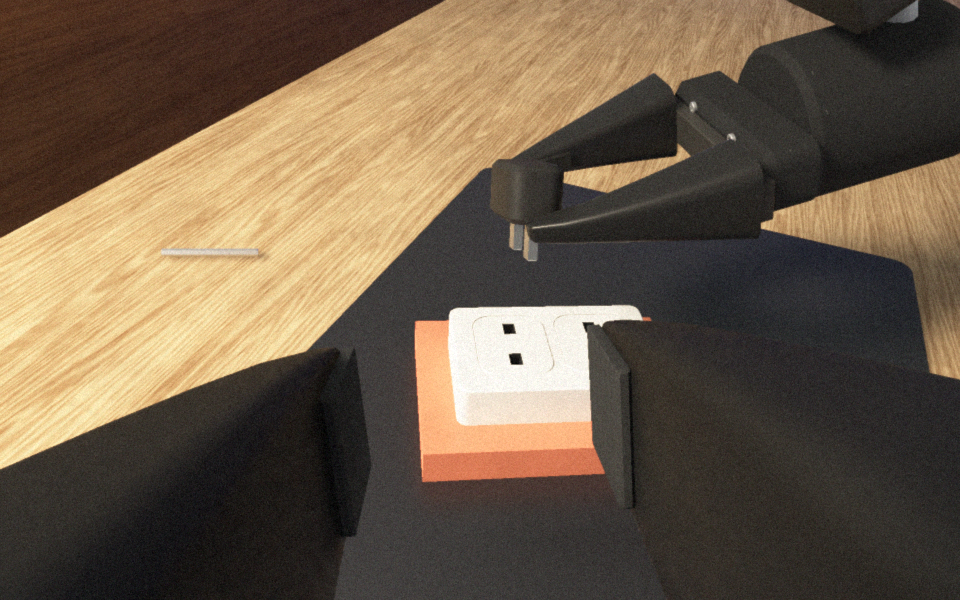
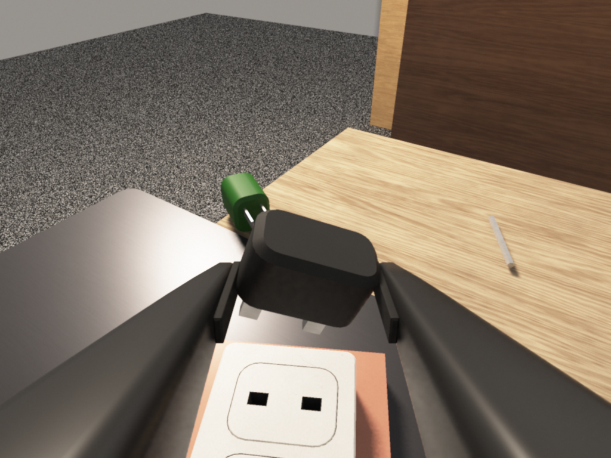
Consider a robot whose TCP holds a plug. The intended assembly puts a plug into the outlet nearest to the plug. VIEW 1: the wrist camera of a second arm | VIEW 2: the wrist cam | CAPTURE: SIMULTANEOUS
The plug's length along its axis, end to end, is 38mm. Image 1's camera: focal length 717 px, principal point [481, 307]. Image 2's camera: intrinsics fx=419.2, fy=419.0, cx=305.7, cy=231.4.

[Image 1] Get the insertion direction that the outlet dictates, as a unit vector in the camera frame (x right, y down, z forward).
[-0.06, 0.80, 0.59]
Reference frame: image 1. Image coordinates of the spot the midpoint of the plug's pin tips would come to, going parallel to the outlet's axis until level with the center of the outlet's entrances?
[512, 343]
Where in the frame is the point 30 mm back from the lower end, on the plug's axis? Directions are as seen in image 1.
[526, 182]
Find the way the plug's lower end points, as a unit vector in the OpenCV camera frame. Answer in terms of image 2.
[-0.35, 0.72, 0.61]
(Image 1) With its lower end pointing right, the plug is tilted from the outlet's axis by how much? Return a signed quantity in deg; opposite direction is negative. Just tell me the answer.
4
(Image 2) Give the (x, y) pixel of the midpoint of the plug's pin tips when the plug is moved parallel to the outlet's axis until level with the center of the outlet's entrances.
[284, 401]
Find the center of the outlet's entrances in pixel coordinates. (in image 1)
[512, 343]
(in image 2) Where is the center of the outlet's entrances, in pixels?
[284, 401]
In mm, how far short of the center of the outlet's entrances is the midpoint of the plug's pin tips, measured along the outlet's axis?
48.9 mm
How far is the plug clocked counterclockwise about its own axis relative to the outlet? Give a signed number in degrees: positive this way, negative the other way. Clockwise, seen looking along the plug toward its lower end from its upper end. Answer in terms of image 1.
6
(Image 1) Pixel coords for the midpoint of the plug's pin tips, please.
[522, 254]
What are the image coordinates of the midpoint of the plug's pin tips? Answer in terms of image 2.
[279, 321]
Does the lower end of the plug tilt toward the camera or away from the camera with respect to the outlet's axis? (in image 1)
Toward
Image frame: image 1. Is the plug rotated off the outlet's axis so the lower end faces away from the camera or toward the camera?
Toward
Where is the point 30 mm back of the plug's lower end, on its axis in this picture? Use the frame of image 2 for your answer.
[311, 261]
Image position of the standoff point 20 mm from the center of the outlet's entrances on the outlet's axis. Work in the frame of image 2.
[282, 372]
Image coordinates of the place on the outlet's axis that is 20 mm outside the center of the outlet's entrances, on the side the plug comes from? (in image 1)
[516, 308]
